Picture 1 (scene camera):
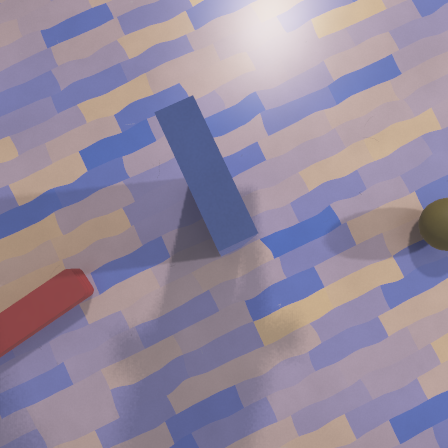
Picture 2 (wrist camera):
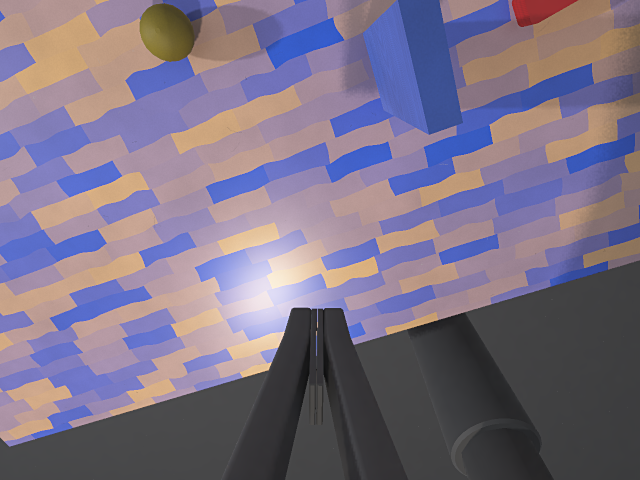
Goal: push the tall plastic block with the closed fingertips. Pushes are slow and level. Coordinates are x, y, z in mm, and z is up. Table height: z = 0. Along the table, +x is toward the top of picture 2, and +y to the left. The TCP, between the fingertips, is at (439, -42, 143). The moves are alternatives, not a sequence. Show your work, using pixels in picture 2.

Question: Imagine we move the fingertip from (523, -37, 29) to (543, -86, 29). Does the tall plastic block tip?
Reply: Center of mass: (401, 67)
Path: (309, 104) to (389, 69)
The push is 29 mm up, and the edge of the base is 7 mm past the center of mass.
Tipping takes table friction over about 0.2, and most tables have more.
Answer: Yes

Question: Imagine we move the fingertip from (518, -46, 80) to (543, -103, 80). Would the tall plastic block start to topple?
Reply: Center of mass: (401, 67)
Path: (324, 121) to (443, 68)
The push is 80 mm up, and the edge of the base is 8 mm past the center of mass.
Tipping takes table friction over about 0.1, and most tables have more.
Answer: Yes

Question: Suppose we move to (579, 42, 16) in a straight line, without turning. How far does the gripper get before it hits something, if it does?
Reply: Path of the gripper's tip: (317, 326) to (177, 4)
Height above the table: 143 mm to 16 mm
After 185 mm, a finger hits the ball at (170, 31).
Answer: About 185 mm
